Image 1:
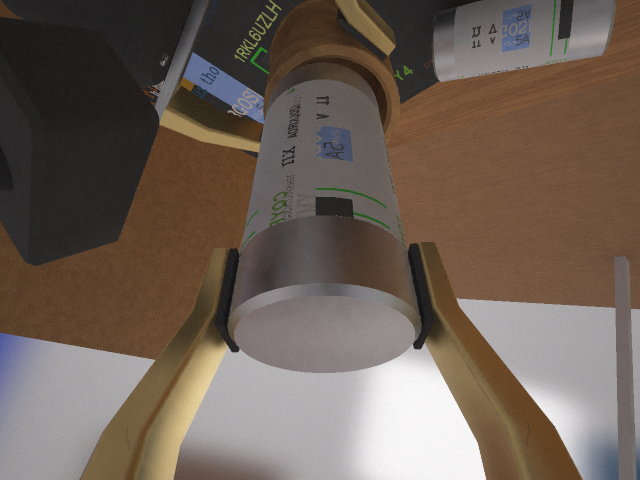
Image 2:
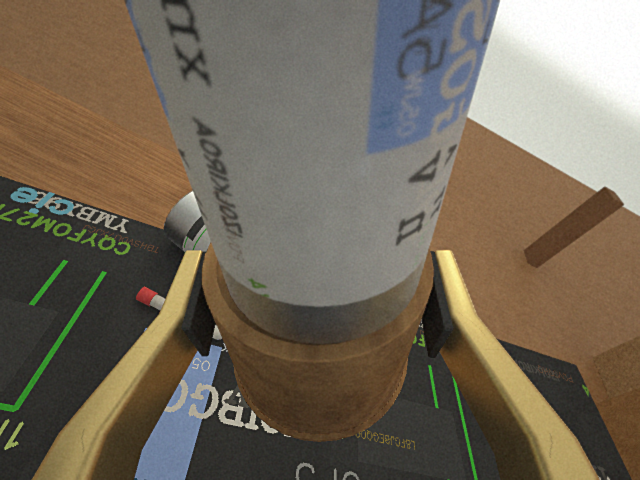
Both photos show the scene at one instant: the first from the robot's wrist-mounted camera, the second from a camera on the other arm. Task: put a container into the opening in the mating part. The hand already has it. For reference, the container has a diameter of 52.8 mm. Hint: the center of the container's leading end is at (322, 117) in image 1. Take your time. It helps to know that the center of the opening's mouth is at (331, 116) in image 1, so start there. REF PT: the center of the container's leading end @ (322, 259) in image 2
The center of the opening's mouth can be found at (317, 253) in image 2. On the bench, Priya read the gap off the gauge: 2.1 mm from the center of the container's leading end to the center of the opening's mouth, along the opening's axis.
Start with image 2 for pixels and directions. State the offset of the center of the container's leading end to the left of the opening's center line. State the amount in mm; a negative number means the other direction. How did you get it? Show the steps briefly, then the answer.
Leading end at (322, 259), opening at (317, 253)
Gap along the axis ≈ 2.1 mm
Pushed straight in, it lands at (322, 264)
Its miss has a component of 4.9 px to the right
Scale that way ≈ 3.48 px/mm
Offset = 4.9 / 3.48 = 1.4 mm
Answer: -1.4
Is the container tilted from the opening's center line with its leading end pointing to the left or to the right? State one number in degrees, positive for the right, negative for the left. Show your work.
Leading end at (322, 259)
50 mm back along its center line: (316, 74)
If it were straight, that would be at (319, 73)
The difference has a component of 3.0 px to the left
At about 5.65 px/mm, that's 3.0 / 5.65 = 0.5 mm
Its back end leans asin(0.5 / 50) = 1° that way, so its leading end points to the right
Answer: 1
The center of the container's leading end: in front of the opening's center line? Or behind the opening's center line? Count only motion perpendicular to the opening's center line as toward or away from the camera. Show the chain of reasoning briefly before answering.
Image 2: leading end at (322, 259), opening at (317, 253)
Image 1: leading end at (322, 117), opening at (331, 116)
Let g be the gap along the axis, d the offset away from image 2's camera, and s the offset to the right in image 2
s ≈ 1.4 mm
In image 2 it looks -1.8 mm out along the axis: 0.67 g + 0.74 d - 0.01 s = -1.8
In image 1 it looks -4.3 mm across the axis (right is positive): 0.81 d - 0.59 s = -4.3
Solving: g = 2.1 mm, d = -4.3 mm
Answer: in front
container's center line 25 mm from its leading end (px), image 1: (322, 148)
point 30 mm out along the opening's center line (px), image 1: (332, 155)
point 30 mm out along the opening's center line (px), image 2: (314, 166)
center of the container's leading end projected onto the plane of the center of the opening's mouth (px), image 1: (322, 114)
